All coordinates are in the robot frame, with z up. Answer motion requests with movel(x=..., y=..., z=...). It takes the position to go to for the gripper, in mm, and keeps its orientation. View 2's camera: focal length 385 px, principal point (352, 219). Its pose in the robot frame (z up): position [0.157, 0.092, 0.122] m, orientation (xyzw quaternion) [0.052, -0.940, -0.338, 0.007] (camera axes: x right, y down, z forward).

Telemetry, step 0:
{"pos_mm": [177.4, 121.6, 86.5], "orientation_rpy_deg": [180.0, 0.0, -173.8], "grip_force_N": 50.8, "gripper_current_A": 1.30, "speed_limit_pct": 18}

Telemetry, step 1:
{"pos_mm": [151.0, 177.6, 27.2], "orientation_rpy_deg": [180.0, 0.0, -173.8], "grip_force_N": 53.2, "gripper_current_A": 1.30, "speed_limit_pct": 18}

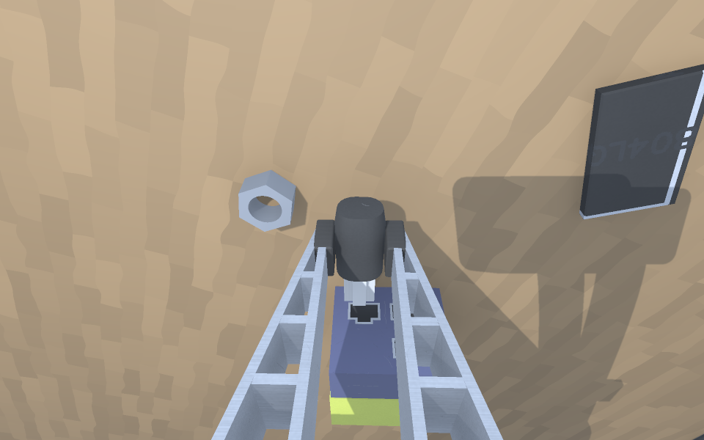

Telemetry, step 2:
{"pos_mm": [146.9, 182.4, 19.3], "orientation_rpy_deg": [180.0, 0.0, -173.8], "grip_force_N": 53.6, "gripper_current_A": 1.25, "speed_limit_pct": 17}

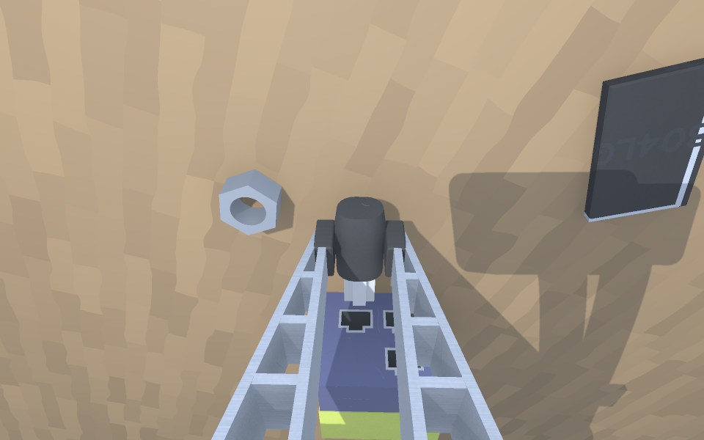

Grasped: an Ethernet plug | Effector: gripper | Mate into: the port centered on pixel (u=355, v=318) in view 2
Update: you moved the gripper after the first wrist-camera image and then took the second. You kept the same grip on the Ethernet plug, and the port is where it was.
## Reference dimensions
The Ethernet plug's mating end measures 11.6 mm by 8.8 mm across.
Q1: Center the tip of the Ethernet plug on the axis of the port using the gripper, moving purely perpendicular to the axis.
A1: movel(x=148.2, y=182.5, z=19.2)
